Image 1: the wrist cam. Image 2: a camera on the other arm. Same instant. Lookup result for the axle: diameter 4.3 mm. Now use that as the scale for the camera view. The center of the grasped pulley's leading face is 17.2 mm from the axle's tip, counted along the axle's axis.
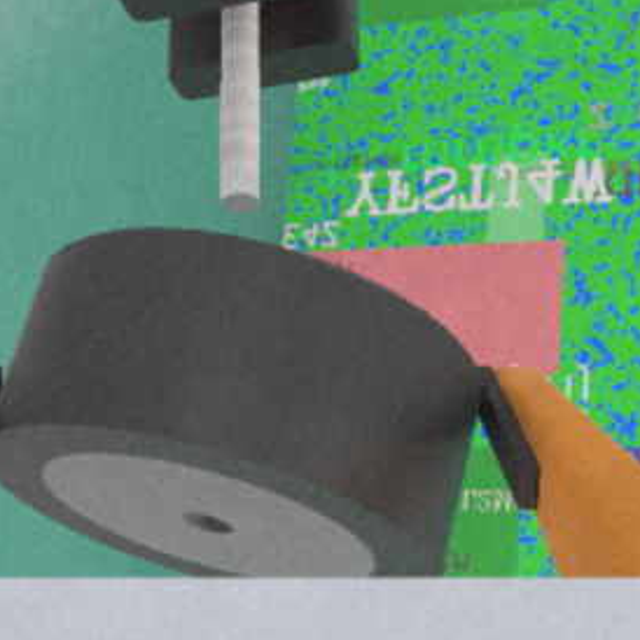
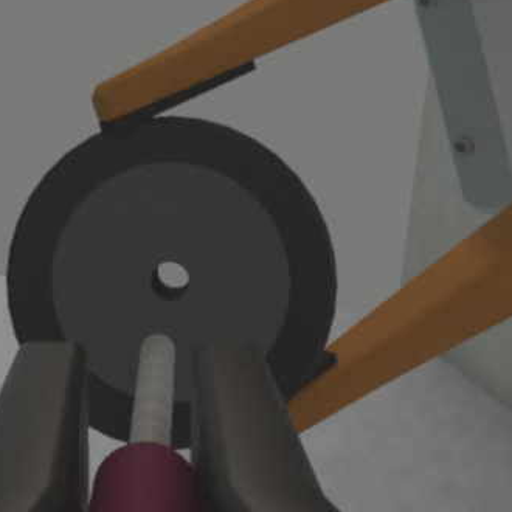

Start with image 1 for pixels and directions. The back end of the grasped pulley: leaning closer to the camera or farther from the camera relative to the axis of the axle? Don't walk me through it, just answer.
farther
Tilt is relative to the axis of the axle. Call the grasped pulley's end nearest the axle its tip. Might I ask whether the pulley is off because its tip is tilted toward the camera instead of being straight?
Yes
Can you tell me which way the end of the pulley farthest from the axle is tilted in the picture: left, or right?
Left
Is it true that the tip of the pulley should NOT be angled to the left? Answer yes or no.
no
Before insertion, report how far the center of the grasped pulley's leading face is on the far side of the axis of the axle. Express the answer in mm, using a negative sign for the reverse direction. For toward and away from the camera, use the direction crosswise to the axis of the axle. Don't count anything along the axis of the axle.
-1.7
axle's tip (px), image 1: (240,203)
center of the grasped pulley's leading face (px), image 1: (261,337)
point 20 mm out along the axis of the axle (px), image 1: (240,369)
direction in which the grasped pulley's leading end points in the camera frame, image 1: [0.27, -0.89, 0.37]
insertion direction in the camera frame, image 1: [0.00, -0.90, 0.44]
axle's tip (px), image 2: (157,350)
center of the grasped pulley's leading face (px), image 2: (169,281)
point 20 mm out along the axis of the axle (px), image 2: (162,291)
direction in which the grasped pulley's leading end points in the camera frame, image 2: [-0.07, -0.08, -0.99]
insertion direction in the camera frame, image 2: [-0.05, 0.20, -0.98]
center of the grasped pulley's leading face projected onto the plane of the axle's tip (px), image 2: (166,330)
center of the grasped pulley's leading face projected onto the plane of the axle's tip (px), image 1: (260,194)
